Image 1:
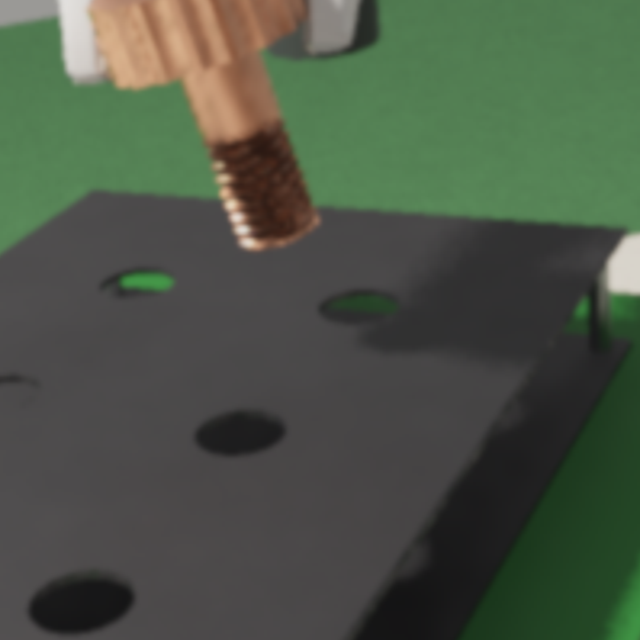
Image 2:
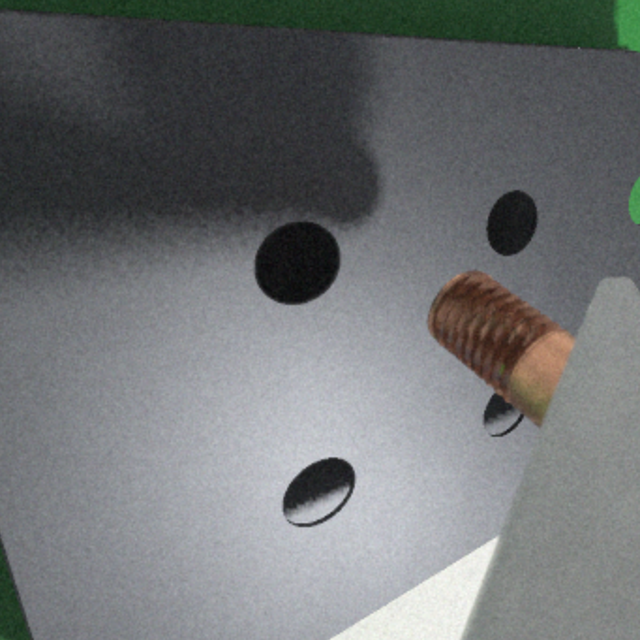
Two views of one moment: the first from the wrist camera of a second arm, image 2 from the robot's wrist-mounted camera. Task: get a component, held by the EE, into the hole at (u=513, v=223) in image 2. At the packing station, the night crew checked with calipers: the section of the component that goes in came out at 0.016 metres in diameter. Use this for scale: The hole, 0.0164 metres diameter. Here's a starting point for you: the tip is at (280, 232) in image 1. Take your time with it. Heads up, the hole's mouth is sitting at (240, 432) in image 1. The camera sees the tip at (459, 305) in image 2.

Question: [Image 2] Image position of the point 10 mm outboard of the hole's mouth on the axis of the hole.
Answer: (540, 233)

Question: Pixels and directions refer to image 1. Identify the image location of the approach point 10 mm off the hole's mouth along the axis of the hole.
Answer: (233, 381)

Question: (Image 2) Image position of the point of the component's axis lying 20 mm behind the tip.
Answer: (532, 362)

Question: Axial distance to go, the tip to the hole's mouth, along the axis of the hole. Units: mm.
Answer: 24 mm

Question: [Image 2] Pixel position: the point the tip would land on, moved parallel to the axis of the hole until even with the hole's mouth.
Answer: (392, 270)

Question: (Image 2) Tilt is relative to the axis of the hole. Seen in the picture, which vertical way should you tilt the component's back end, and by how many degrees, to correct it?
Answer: Up, 9°

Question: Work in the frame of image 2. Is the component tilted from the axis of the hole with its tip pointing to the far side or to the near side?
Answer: Near side

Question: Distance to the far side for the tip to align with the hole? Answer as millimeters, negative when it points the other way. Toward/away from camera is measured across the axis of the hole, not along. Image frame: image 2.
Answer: 27

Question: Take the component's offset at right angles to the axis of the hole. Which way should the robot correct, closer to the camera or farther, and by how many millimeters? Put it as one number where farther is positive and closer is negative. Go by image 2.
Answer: +27 mm

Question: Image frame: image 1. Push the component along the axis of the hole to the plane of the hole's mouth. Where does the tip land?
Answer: (294, 345)

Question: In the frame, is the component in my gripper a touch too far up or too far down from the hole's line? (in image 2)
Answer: down

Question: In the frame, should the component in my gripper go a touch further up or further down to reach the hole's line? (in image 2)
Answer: up

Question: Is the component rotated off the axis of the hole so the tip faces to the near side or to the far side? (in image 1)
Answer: Near side

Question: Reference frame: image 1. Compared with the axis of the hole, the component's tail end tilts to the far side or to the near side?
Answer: Far side
